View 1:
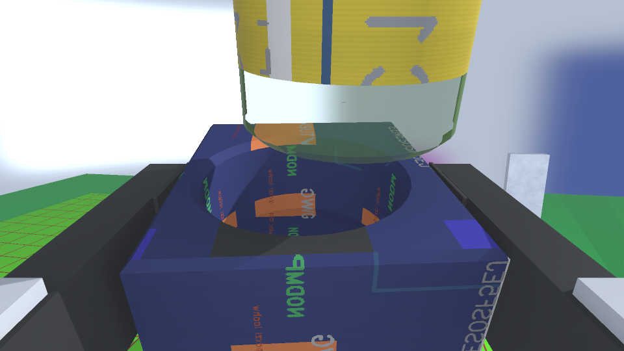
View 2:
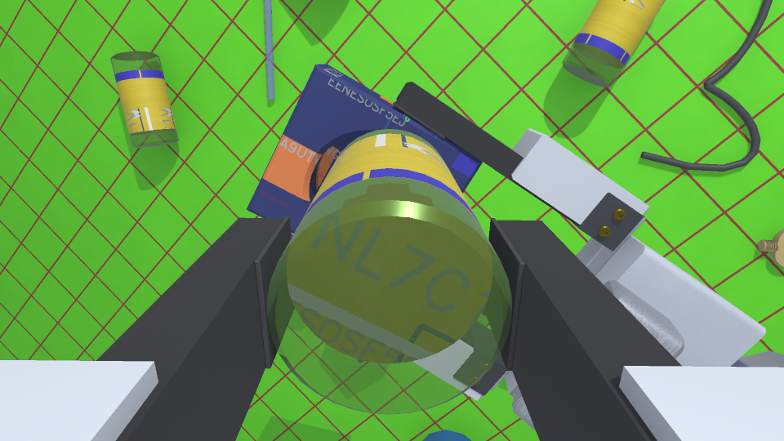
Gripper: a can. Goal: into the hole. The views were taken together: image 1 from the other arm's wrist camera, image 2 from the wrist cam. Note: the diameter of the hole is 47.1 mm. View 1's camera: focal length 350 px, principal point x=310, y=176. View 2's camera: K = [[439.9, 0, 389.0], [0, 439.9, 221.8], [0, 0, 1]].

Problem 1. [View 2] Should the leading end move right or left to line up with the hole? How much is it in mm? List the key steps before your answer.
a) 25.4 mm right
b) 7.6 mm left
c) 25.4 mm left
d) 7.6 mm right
Leading end at x=389, y=189, hole at x=368, y=196
Gap along the axis ≈ 12.7 mm
Pushed straight in, it lands at x=389, y=180
Its miss has a component of 19.7 px right
Scale that way ≈ 2.58 px/mm
Offset = 19.7 / 2.58 = 7.6 mm
=> b

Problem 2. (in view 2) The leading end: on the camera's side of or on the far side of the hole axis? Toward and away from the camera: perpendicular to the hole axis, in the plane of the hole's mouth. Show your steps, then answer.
View 2: leading end at x=389, y=189, hole at x=368, y=196
View 1: leading end at x=346, y=125, hole at x=301, y=172
Let g be the gap along the axis, d the offset away from view 2's camera, and s the offset to the right in view 2
s ≈ 7.6 mm
In view 2 it looks -3.8 mm out along the axis: 0.28 g + 0.96 d - 0.07 s = -3.8
In view 1 it looks 9.8 mm out along the axis: 0.9 g - 0.19 d - 0.39 s = 9.8
Solving: g = 12.7 mm, d = -7.1 mm
=> Camera's side
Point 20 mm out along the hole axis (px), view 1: x=300, y=87
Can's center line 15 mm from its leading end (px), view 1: x=350, y=51
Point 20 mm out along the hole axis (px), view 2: x=365, y=212
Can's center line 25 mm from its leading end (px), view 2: x=389, y=210
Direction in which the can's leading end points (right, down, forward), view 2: [0.00, -0.34, 0.94]
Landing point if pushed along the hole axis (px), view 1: x=343, y=179

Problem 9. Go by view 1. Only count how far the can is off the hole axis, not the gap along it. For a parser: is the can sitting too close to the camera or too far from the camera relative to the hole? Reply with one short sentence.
It is too close to the camera.

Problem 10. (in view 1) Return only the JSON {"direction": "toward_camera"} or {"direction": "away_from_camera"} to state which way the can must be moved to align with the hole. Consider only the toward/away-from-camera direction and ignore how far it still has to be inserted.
{"direction": "away_from_camera"}
